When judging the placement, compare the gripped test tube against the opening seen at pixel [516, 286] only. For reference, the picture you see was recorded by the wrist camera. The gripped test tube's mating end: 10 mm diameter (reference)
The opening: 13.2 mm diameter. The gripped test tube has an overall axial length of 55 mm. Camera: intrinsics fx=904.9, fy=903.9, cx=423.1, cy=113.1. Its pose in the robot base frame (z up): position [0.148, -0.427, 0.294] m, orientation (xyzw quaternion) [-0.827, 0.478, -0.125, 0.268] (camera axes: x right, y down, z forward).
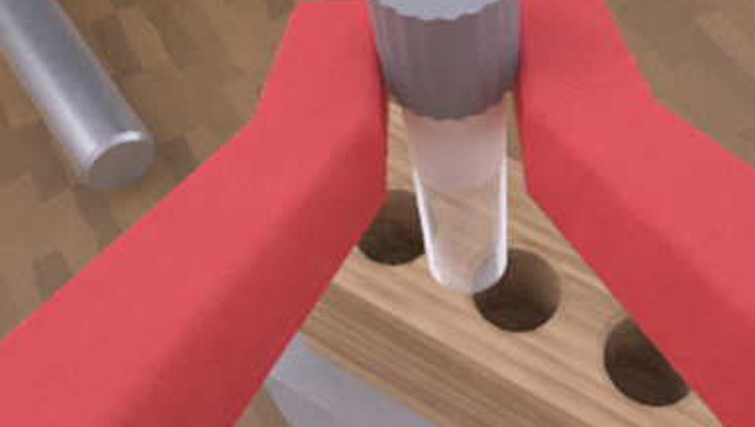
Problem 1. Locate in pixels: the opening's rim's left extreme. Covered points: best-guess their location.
(471, 284)
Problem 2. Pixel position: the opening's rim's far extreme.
(517, 245)
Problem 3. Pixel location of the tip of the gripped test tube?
(467, 260)
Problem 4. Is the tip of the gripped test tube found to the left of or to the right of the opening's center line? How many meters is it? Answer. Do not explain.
left, 0.0068 m
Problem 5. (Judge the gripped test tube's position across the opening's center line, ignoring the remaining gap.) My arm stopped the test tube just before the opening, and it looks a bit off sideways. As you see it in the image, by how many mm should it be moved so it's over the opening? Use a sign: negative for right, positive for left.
-6.8 mm
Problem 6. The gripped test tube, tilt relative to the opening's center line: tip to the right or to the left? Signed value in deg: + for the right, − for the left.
1.7
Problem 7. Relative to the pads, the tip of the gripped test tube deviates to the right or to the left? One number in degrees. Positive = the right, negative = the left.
1.7
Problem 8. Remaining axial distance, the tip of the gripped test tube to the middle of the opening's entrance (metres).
0.0162 m
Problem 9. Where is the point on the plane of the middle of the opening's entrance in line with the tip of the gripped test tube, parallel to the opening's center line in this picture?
(468, 308)
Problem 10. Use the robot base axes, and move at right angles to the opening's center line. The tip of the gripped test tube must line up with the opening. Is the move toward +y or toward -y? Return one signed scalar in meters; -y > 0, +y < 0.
0.0044
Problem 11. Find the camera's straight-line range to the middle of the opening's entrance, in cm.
13.4 cm
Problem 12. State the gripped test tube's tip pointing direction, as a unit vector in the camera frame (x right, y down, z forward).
[0.08, 0.57, 0.82]
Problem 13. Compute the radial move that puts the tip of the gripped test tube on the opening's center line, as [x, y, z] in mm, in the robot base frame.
[6.4, -4.4, 0.0]
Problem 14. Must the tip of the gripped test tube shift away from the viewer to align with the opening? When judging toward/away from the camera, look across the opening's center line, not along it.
yes
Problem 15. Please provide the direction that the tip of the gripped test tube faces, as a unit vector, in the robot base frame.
[0.01, -0.03, -1.00]
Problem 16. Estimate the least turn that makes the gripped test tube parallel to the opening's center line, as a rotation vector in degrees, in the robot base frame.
[2, 1, 0]
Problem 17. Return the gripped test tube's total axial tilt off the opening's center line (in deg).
1.7°
